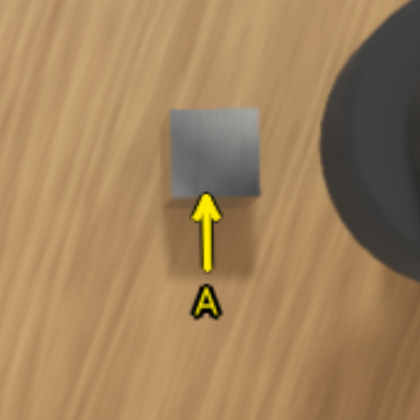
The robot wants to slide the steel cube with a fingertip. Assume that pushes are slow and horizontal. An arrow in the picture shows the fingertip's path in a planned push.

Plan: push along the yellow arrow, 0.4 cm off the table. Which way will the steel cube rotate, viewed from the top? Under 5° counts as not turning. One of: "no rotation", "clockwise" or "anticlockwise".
no rotation
